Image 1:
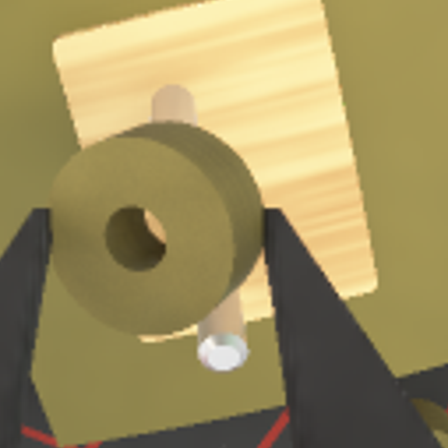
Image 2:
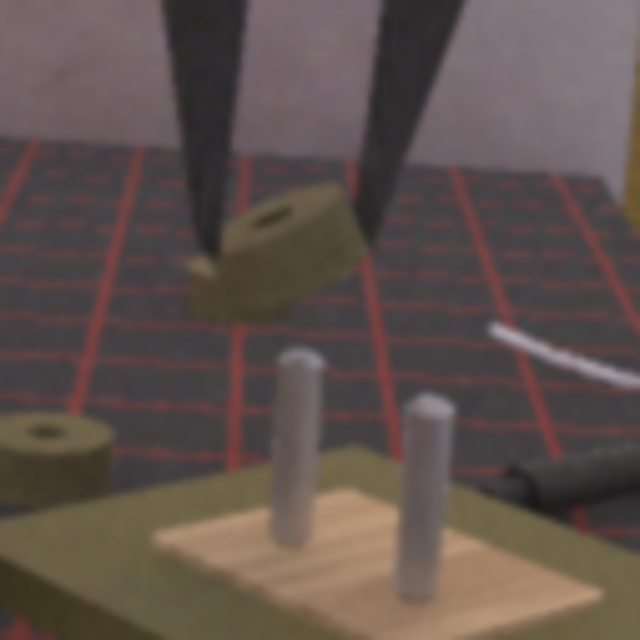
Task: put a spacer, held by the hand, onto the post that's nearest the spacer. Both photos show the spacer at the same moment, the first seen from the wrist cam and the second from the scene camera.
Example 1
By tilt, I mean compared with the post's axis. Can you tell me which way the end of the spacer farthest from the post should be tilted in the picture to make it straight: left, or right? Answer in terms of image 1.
Right

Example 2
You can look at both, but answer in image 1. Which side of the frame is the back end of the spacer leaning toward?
Left

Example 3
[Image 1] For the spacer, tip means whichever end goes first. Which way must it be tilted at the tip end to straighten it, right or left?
left

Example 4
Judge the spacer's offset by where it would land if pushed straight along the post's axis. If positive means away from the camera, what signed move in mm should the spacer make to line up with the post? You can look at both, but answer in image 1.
+2 mm

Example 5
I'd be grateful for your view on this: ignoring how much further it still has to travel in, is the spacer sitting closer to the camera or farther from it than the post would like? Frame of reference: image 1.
closer

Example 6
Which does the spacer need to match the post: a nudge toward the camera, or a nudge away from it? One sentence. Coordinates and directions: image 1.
It needs a nudge away from the camera.

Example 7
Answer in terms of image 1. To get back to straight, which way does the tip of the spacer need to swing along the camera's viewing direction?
Toward the camera

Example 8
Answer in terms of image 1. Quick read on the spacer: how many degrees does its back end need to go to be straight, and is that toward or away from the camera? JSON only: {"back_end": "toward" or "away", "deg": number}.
{"back_end": "away", "deg": 12}
